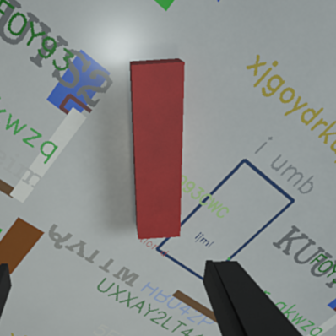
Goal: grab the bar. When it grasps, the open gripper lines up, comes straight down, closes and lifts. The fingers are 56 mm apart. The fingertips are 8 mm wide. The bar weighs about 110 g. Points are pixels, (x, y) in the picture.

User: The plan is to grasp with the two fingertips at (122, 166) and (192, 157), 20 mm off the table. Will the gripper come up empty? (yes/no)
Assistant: no
